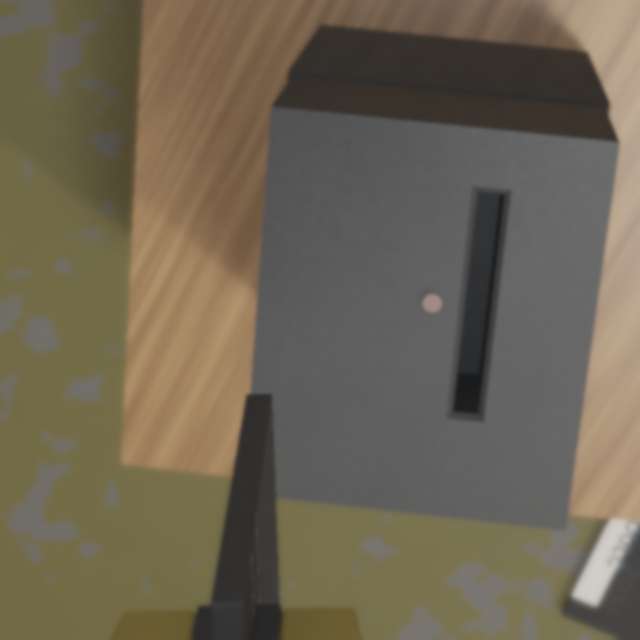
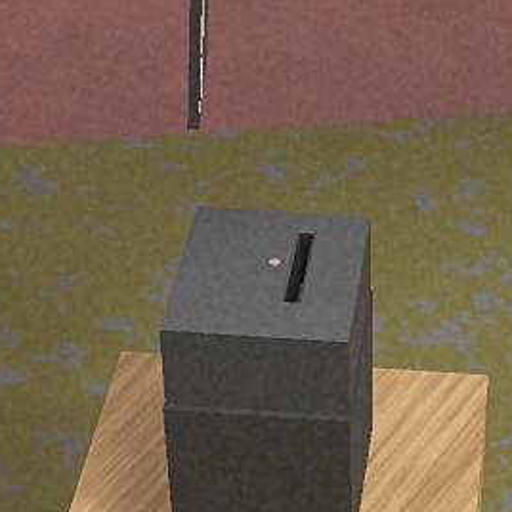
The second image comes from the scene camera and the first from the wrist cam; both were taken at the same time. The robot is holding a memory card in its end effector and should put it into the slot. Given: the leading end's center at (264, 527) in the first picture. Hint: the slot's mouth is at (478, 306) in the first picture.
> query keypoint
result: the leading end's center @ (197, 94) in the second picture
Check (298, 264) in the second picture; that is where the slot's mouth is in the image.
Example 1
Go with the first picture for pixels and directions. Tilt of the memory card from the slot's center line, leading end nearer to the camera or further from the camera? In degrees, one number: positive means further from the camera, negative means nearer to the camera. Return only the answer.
-1
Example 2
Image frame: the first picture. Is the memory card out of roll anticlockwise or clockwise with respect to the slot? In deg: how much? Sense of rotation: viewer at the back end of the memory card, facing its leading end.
Anticlockwise, 6°
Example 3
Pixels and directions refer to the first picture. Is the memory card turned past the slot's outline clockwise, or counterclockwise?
counterclockwise
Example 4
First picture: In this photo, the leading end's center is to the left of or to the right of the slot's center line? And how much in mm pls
Left, 16 mm
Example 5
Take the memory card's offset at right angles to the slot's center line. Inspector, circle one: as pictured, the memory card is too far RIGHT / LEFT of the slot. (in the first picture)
Left
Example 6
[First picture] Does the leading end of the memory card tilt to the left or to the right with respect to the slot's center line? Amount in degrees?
Left, 5°
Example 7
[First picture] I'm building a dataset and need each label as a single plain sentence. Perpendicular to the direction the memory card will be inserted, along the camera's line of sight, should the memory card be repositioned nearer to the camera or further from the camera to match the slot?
It should be repositioned nearer to the camera.
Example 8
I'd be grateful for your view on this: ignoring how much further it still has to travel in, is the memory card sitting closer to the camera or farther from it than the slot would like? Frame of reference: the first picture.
farther
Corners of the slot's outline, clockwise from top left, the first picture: (477, 192), (505, 195), (478, 416), (452, 413)
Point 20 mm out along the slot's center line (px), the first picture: (477, 374)
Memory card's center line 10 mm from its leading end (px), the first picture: (257, 590)
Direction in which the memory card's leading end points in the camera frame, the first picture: [-0.01, -0.31, 0.95]
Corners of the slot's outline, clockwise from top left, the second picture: (299, 230), (313, 231), (298, 301), (283, 300)
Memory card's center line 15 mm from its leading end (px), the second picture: (198, 19)
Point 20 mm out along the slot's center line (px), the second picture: (296, 177)
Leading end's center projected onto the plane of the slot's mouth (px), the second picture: (208, 280)
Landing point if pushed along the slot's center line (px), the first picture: (315, 356)
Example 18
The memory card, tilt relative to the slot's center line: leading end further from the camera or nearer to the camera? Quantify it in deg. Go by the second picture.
Further, 2°
